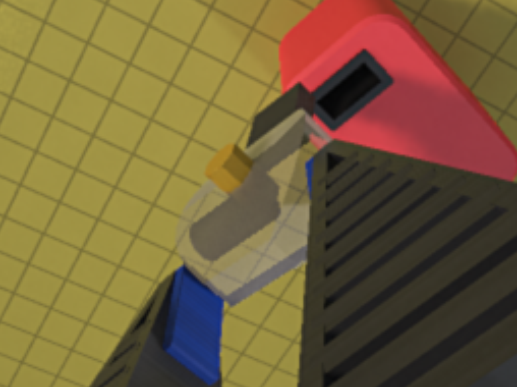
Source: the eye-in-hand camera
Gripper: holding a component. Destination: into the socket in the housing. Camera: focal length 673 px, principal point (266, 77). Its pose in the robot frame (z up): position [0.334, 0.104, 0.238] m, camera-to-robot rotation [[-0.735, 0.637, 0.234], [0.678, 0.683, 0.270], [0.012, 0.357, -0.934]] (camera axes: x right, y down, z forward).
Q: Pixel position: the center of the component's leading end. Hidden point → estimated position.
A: (284, 105)
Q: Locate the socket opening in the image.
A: (348, 91)
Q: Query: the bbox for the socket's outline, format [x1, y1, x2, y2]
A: [315, 61, 382, 121]
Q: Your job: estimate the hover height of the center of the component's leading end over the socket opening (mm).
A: 21.3
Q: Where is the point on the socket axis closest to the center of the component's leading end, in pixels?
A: (358, 121)
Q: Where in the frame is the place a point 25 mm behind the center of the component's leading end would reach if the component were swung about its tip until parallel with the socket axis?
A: (288, 147)
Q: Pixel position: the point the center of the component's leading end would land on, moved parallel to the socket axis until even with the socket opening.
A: (282, 77)
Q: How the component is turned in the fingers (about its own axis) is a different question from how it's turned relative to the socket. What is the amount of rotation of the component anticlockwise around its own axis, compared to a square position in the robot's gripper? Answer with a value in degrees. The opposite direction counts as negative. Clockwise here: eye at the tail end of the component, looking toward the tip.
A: 0
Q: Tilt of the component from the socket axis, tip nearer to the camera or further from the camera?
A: Nearer
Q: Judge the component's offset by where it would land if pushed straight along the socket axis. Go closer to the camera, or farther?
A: Farther.
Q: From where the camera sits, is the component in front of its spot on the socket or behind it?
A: in front
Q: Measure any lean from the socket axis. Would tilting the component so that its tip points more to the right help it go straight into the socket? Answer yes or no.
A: no
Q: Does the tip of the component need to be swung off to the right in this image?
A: No.
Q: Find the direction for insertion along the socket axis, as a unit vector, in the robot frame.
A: [0.00, 0.00, -1.00]
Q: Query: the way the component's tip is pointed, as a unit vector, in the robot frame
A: [-0.17, 0.01, -0.99]
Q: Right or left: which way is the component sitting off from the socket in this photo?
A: left
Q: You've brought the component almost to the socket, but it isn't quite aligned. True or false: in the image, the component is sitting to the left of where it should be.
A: True
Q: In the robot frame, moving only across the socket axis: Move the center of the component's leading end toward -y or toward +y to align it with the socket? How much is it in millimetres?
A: 17.2 mm +y
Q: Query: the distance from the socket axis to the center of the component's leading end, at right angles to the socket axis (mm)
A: 20.7
